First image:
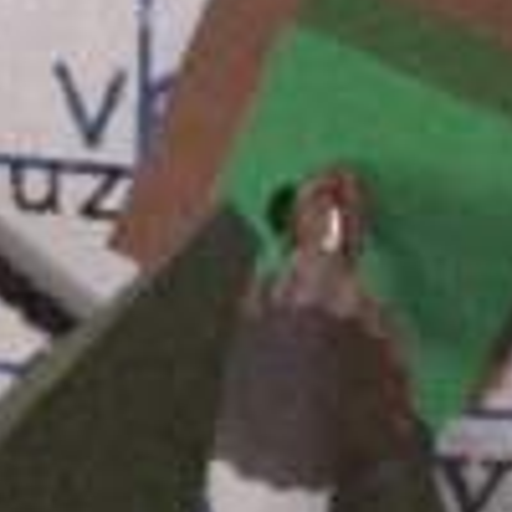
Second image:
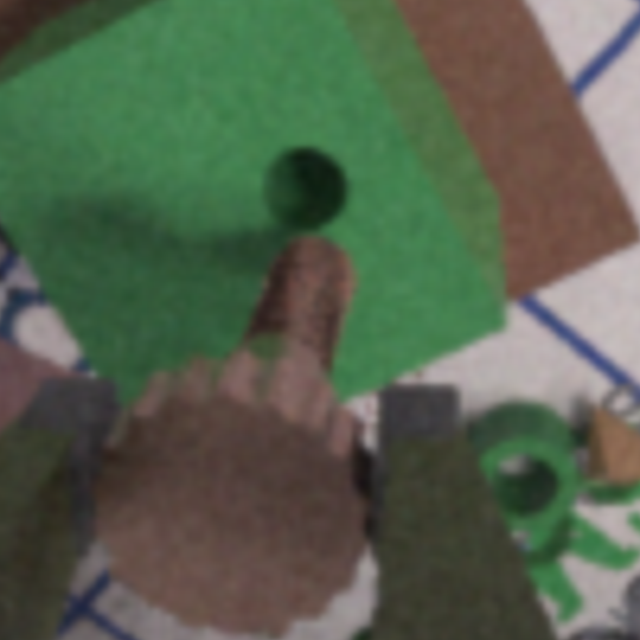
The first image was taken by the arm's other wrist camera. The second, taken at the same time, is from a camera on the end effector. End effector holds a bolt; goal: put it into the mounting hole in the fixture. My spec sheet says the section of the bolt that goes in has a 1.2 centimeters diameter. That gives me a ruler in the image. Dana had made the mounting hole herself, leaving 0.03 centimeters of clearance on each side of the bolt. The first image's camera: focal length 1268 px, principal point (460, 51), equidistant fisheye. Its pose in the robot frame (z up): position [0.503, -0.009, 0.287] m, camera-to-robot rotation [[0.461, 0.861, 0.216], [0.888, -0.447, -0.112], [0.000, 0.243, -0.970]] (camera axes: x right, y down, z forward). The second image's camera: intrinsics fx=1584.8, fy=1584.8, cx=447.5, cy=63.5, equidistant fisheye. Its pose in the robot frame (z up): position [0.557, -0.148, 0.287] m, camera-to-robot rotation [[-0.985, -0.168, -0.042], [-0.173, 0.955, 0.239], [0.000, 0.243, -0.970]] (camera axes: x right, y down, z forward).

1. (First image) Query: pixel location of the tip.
(331, 192)
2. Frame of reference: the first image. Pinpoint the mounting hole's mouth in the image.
(299, 215)
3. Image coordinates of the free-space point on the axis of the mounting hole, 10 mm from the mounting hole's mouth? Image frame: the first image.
(292, 236)
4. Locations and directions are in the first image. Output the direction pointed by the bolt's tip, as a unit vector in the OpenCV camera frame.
[-0.03, -0.28, 0.96]
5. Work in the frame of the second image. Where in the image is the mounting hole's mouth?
(304, 189)
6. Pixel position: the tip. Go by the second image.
(314, 274)
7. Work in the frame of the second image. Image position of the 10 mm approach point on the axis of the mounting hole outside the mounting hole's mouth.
(298, 212)
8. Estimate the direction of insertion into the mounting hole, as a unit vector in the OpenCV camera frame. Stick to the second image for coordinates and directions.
[0.00, -0.24, 0.97]
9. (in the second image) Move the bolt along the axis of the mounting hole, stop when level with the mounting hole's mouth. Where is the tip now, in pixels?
(318, 254)
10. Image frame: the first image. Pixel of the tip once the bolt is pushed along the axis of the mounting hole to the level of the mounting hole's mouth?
(335, 177)
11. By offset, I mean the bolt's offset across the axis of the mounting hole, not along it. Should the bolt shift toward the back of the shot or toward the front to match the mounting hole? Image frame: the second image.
Toward the front
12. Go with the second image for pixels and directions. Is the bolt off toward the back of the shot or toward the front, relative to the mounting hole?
Toward the back
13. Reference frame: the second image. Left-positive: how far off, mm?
-4 mm
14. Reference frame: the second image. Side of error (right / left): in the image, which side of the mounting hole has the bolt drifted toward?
Right
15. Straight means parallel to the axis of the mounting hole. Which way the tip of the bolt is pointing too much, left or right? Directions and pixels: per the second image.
It points too much to the right.
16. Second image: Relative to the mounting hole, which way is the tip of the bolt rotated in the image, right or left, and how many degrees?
Right, 3 degrees
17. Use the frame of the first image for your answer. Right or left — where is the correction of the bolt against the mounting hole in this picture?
Left
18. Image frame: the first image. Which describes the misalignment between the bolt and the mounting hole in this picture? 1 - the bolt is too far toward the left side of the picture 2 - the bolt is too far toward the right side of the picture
2
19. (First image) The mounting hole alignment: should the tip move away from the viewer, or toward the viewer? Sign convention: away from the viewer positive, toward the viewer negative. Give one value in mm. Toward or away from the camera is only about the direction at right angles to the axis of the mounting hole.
9
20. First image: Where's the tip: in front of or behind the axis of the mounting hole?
in front
